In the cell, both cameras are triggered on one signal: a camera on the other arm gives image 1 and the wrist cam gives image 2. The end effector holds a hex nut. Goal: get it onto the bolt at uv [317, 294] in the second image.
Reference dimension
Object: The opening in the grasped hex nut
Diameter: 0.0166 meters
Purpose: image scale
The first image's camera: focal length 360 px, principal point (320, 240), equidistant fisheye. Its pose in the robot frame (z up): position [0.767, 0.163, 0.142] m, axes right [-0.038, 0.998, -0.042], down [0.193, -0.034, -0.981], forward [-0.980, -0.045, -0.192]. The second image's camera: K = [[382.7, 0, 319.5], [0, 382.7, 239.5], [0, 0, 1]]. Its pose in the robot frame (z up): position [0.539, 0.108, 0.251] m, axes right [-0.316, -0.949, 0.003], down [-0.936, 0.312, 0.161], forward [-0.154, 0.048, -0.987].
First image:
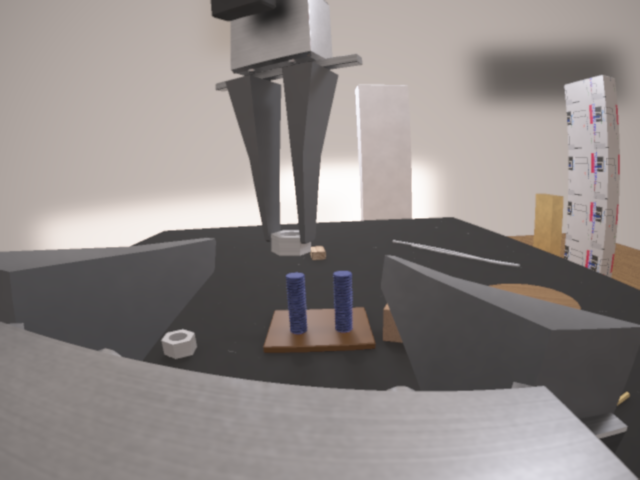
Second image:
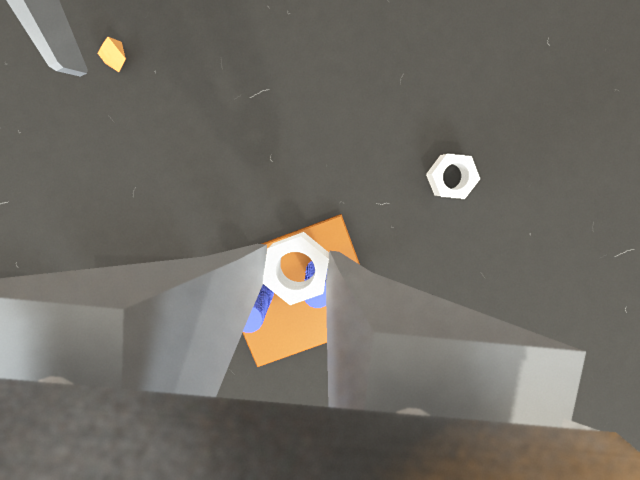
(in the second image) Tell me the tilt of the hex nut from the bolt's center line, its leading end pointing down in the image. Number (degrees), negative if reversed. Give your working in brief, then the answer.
Leading end at (298, 264)
10 mm back along its center line: (296, 269)
If it were straight, that would be at (297, 269)
The difference has a component of 0.1 px up in the image
At about 2.3 px/mm, that's 0.1 / 2.3 = 0.0 mm
Its back end leans asin(0.0 / 10) = 0° that way
Final answer: 0

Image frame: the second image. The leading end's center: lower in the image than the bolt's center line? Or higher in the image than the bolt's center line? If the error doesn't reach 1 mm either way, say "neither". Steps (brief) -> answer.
Leading end at (298, 264), bolt at (317, 294)
Gap along the axis ≈ 25.5 mm
Pushed straight on, it lands at (301, 253)
Its miss has a component of 41.2 px up in the image
Scale that way ≈ 1.87 px/mm
Offset = 41.2 / 1.87 = 22.0 mm
Final answer: higher
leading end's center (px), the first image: (291, 251)
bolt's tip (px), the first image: (295, 275)
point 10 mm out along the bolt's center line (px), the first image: (294, 263)
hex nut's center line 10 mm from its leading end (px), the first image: (290, 238)
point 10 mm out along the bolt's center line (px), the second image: (317, 300)
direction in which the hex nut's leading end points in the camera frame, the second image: [0.04, -0.15, 0.99]
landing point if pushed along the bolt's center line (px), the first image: (293, 283)
